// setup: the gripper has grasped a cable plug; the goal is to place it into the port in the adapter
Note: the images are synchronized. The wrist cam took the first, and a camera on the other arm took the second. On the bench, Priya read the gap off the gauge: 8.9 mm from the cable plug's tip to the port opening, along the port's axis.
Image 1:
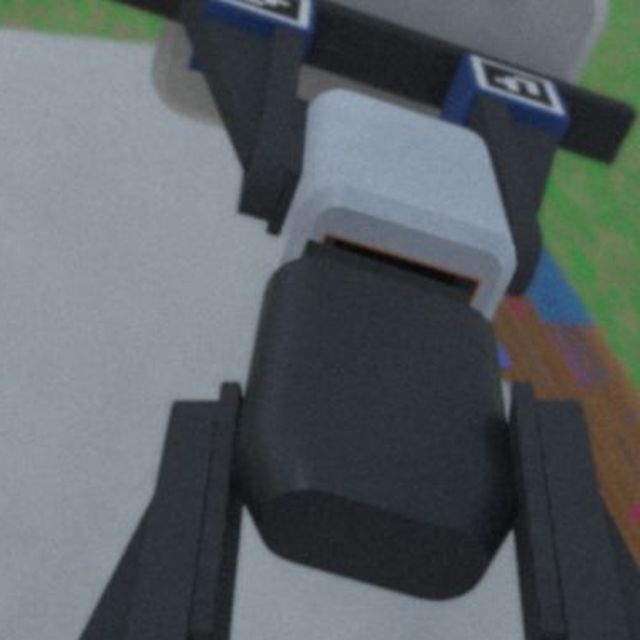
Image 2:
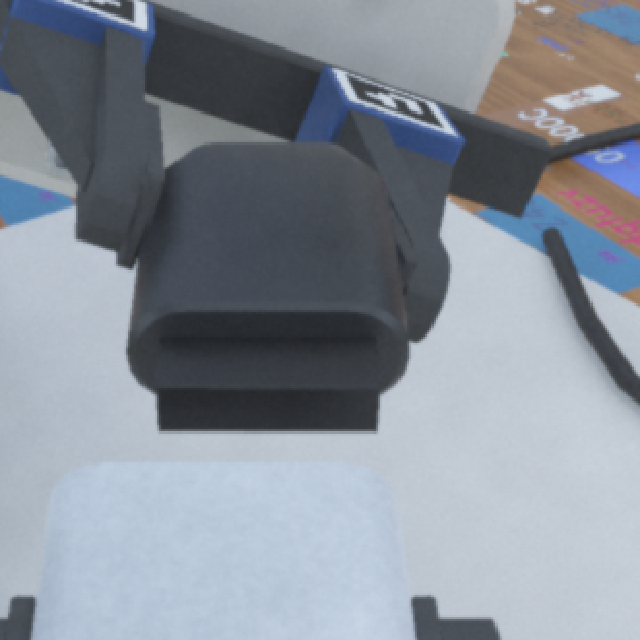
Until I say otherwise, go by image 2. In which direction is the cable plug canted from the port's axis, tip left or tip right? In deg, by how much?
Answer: left, 1°
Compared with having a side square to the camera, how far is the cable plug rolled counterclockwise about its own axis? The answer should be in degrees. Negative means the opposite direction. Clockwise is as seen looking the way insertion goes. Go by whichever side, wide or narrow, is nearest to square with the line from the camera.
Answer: 0
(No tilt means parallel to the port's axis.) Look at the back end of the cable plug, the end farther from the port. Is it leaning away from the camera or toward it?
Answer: Away
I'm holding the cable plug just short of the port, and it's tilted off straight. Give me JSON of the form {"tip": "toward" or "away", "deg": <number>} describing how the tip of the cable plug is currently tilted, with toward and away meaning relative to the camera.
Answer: {"tip": "toward", "deg": 3}
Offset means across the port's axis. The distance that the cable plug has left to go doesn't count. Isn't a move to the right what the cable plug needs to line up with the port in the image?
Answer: No
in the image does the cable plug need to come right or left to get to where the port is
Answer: left
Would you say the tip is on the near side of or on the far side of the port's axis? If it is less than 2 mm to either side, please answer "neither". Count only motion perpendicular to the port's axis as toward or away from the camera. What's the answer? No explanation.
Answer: near side
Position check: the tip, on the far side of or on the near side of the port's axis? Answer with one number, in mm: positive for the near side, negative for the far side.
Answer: 3.7
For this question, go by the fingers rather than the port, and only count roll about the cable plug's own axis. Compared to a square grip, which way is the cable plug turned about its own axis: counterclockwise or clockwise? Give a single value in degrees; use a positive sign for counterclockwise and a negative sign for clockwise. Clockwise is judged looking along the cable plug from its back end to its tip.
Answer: -21
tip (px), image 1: (380, 283)
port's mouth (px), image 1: (395, 278)
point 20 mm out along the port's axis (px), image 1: (403, 382)
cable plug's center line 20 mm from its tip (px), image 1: (377, 405)
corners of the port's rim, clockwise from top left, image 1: (325, 234), (480, 281), (461, 320), (309, 275)
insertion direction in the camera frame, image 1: [-0.02, -0.48, 0.88]
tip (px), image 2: (267, 410)
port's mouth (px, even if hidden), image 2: (225, 523)
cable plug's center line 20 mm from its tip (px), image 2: (267, 271)
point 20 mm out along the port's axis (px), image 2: (225, 357)
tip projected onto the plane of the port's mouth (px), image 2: (270, 490)
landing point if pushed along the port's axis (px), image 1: (378, 242)
